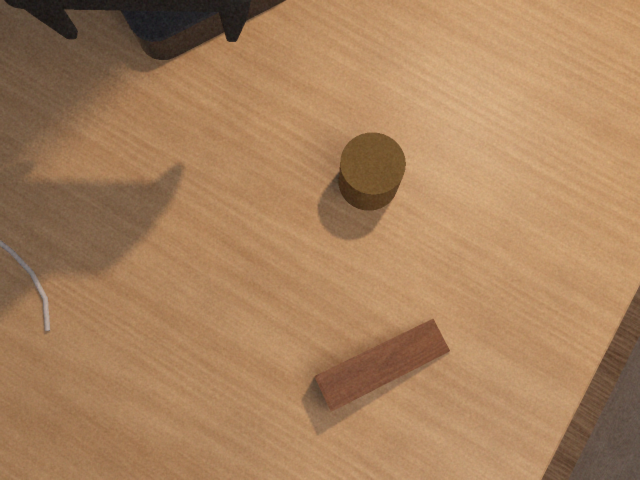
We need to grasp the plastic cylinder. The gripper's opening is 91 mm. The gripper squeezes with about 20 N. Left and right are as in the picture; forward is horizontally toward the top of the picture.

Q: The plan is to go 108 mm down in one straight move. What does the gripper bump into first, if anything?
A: The table
